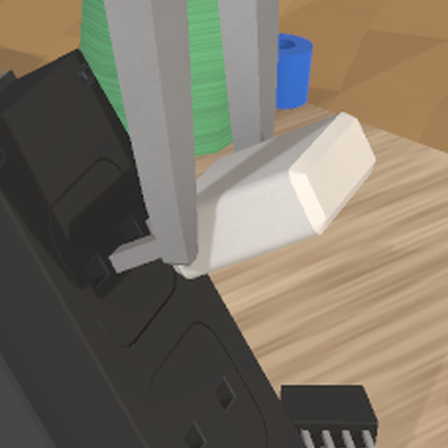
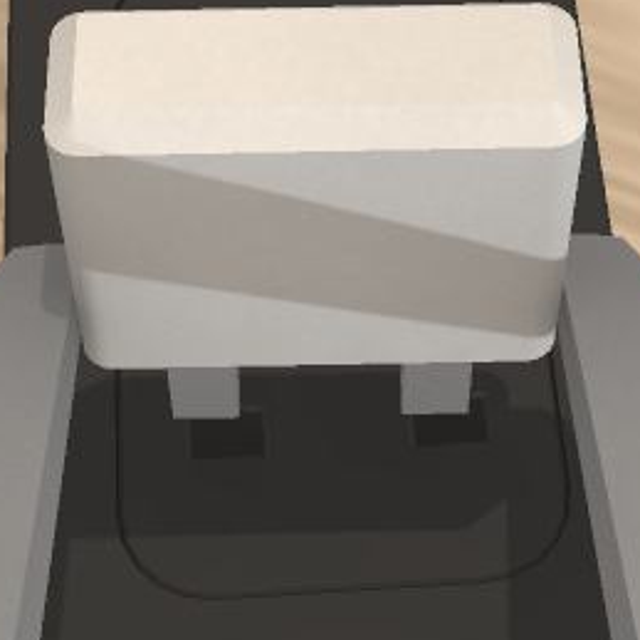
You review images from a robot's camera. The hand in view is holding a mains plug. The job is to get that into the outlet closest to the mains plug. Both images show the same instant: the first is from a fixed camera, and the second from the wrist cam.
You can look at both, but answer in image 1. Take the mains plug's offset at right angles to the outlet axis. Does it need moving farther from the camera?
No.
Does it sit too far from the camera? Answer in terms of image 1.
Yes.
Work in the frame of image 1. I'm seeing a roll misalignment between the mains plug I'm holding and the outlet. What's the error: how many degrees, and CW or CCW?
3° CW
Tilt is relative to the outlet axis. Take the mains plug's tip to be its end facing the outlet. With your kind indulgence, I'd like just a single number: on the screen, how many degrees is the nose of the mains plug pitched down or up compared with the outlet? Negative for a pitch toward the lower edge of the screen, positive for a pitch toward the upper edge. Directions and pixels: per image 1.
+3°
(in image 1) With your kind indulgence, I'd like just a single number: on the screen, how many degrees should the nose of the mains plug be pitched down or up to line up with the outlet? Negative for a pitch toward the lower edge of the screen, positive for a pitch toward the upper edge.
-3°
